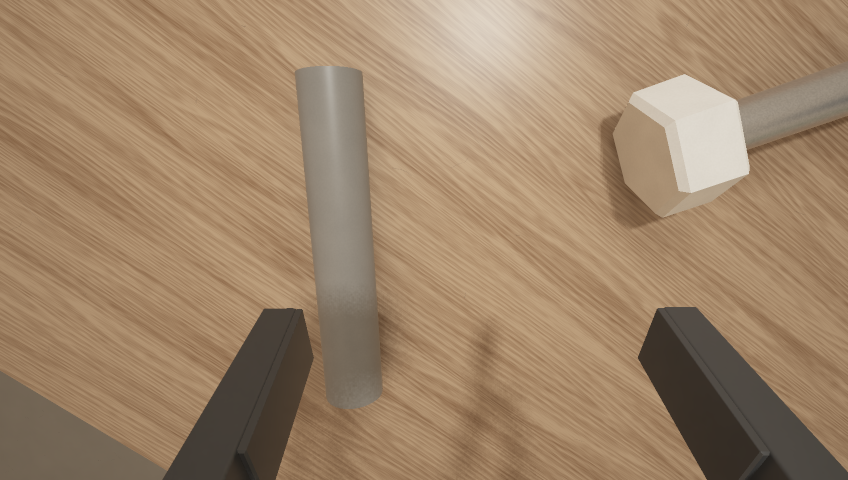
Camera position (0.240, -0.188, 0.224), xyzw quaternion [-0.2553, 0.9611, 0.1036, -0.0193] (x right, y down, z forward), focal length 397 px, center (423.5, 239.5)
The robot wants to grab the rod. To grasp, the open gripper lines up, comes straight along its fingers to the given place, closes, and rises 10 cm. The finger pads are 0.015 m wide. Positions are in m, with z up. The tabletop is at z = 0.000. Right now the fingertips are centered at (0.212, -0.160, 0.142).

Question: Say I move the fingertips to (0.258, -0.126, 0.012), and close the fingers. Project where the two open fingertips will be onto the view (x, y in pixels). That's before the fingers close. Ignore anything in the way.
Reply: (277, 240) and (414, 239)

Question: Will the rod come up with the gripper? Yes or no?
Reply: Yes

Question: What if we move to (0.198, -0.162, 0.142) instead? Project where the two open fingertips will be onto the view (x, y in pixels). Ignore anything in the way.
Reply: (368, 355) and (702, 355)

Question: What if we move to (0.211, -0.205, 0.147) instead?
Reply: (412, 156) and (811, 152)

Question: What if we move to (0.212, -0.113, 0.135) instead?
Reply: (239, 463) and (524, 464)

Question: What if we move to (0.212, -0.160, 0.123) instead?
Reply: (329, 303) and (608, 302)
